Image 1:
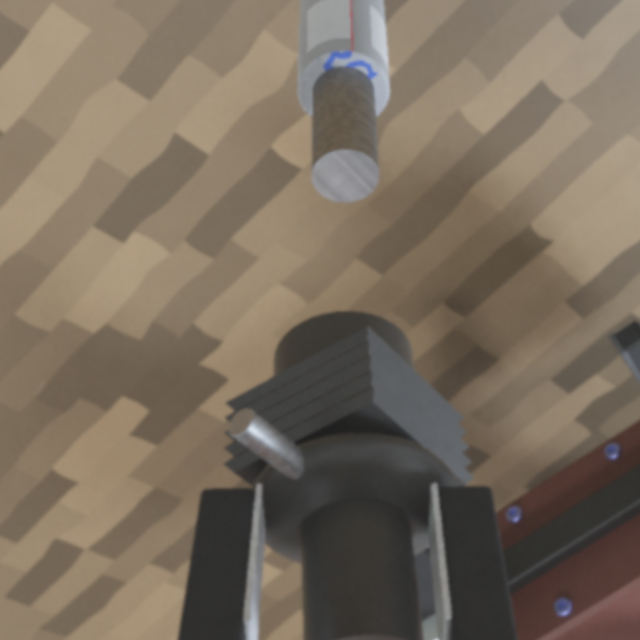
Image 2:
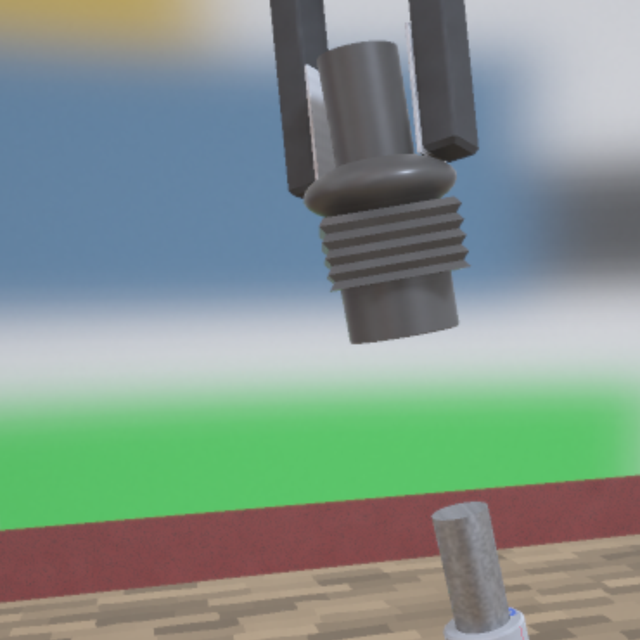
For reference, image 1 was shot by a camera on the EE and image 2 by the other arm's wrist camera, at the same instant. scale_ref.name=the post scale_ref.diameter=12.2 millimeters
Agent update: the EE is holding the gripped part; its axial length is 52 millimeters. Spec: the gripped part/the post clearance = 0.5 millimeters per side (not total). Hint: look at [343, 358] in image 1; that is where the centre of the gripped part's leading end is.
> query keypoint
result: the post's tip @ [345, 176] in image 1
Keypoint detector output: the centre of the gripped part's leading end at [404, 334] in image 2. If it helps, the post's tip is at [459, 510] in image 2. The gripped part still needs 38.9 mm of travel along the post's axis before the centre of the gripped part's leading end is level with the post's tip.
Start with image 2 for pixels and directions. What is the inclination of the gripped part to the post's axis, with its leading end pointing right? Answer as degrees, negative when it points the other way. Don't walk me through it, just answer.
-3

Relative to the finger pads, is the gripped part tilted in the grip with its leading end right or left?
left

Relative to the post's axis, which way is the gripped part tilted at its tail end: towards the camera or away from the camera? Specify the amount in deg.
0 degrees

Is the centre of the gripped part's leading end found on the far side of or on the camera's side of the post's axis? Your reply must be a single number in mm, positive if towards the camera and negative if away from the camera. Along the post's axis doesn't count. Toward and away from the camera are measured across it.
+4.1

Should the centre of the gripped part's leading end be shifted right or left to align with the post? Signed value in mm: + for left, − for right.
-3.4
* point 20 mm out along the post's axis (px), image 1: [347, 252]
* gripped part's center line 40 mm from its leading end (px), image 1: [359, 580]
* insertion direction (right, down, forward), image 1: [-0.03, -0.72, 0.69]
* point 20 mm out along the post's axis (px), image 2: [440, 419]
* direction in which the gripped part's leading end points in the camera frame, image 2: [0.17, 0.96, 0.22]
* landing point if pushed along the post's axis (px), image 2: [444, 519]
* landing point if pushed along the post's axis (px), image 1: [340, 199]

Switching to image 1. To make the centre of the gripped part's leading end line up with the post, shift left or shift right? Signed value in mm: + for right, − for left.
+1.0

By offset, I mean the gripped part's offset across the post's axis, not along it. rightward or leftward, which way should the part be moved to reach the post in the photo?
rightward
